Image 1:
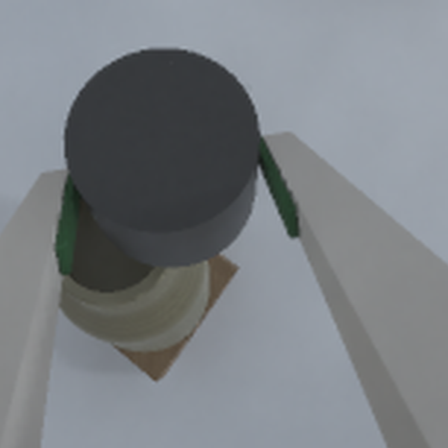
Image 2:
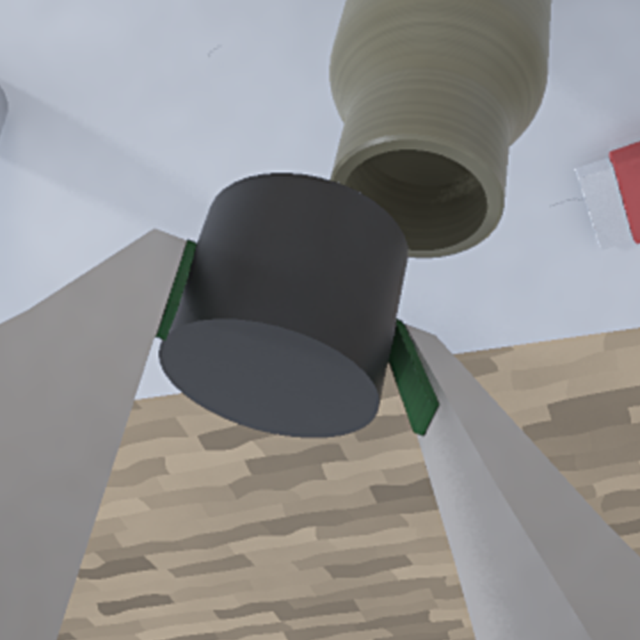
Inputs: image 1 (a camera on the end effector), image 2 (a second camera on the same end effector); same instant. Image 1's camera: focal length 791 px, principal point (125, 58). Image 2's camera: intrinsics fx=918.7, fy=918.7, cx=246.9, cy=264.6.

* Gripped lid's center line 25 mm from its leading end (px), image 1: (161, 140)
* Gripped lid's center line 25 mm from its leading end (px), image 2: (270, 369)
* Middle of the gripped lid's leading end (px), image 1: (171, 183)
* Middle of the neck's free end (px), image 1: (108, 233)
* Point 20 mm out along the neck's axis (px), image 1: (94, 215)
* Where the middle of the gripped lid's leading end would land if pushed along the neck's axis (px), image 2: (319, 191)
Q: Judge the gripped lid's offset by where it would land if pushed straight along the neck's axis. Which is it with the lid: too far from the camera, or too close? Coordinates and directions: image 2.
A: Too far from the camera, 2 mm.
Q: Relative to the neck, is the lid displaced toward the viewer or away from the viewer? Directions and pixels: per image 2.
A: Away from the viewer
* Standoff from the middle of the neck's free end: 12 mm
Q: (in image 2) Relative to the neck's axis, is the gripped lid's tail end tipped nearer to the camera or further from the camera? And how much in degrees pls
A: Further, 4.1°
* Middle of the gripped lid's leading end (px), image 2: (306, 241)
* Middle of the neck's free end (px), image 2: (413, 202)
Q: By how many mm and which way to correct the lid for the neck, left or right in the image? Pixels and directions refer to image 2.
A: 16 mm right
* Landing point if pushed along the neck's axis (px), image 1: (174, 196)
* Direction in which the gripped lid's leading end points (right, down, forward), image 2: [0.25, -0.79, 0.56]
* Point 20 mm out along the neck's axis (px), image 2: (398, 292)
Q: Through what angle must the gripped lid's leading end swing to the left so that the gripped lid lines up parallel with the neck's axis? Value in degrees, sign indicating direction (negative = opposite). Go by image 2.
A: +0.9
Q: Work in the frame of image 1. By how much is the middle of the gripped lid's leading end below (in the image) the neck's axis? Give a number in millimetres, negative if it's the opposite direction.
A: -8
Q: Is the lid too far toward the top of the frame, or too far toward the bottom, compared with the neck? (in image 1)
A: Too far toward the top
